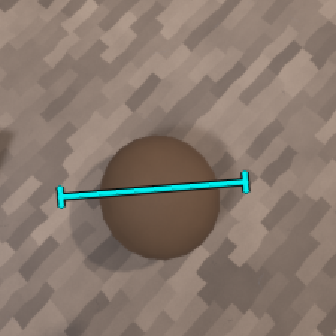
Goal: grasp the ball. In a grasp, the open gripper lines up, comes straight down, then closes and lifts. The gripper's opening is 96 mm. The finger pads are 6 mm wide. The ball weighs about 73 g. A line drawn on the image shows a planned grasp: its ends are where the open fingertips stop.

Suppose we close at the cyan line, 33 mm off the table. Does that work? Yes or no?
Yes
